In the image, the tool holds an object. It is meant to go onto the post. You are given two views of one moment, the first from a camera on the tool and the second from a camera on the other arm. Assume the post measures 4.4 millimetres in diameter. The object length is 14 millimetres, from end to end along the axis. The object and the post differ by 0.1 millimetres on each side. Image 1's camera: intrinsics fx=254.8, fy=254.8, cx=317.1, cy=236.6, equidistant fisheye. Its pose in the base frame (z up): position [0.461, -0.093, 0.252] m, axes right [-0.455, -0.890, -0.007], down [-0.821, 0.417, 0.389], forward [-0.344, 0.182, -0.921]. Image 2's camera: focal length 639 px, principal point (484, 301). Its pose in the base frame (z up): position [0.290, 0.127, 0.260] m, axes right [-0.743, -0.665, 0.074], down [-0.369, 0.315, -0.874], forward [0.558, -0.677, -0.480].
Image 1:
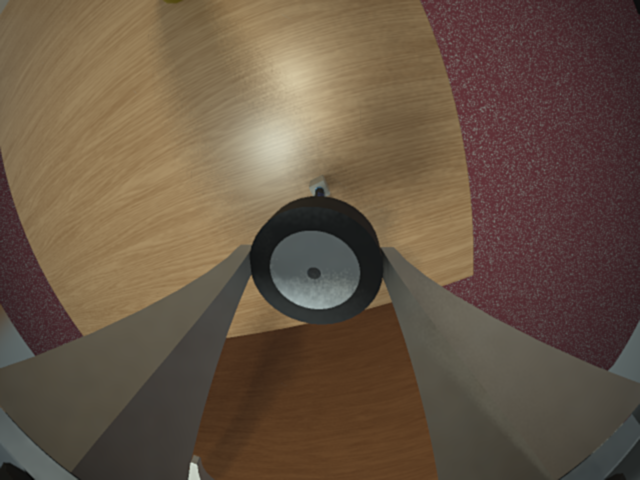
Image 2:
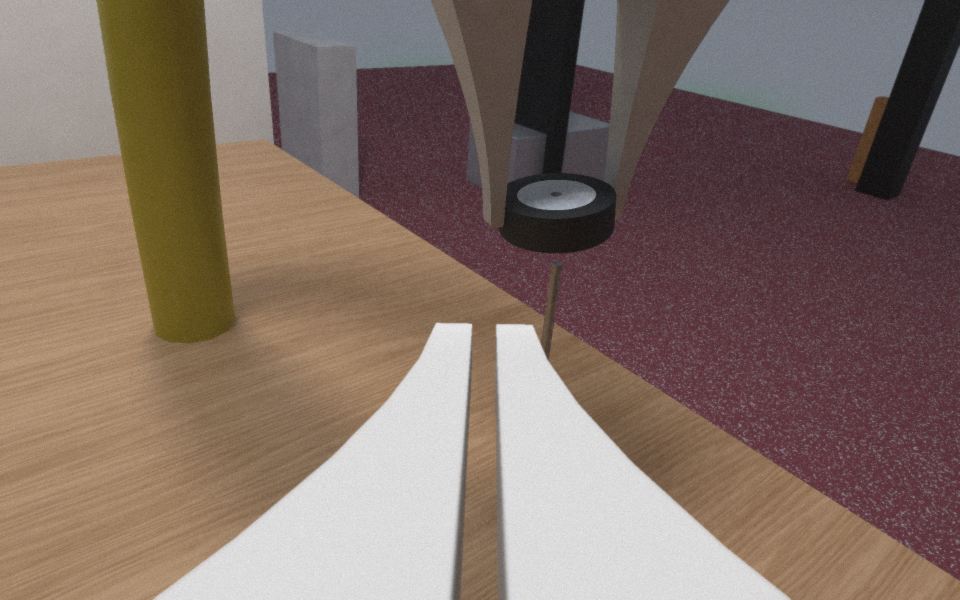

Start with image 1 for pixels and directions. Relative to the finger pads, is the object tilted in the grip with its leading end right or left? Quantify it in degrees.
right, 8°
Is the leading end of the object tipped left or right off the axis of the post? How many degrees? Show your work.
Leading end at (319, 253)
10 mm back along its center line: (315, 266)
If it were straight, that would be at (319, 266)
The difference has a component of 3.9 px left
At about 2.89 px/mm, that's 3.9 / 2.89 = 1.3 mm
Its tail end leans asin(1.3 / 10) = 7° that way, so its leading end points right
So: right, 7°
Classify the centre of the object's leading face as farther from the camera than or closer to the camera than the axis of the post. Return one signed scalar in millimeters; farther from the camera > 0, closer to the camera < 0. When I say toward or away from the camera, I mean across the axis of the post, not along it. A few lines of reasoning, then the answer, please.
Image 1: leading end at (319, 253), post at (319, 250)
Image 2: leading end at (555, 227), post at (557, 263)
Let g be the gap along the axis, d the offset away from image 1's camera, and s the offset to the right in image 1
s ≈ 0.0 mm
In image 1 it looks 1.5 mm out along the axis: 0.44 g + 0.9 d = 1.5
In image 2 it looks 13.9 mm out along the axis: 0.91 g - 0.36 d + 0.21 s = 13.9
Solving: g = 13.4 mm, d = -4.9 mm
So: -4.9
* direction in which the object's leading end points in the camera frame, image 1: [0.14, -0.39, 0.91]
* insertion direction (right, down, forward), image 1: [0.01, -0.39, 0.92]
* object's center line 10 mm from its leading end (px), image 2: (556, 204)
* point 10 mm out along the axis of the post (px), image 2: (560, 240)
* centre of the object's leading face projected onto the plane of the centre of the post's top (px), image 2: (551, 258)
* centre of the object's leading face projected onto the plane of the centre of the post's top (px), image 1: (319, 239)
